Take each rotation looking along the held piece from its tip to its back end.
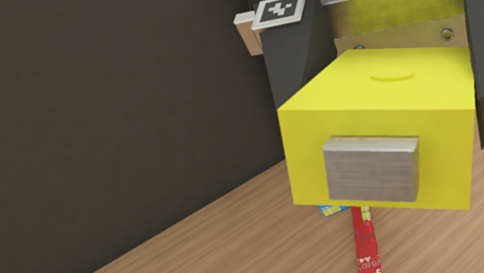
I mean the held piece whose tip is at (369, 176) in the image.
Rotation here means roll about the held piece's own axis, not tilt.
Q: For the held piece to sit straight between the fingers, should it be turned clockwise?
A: No
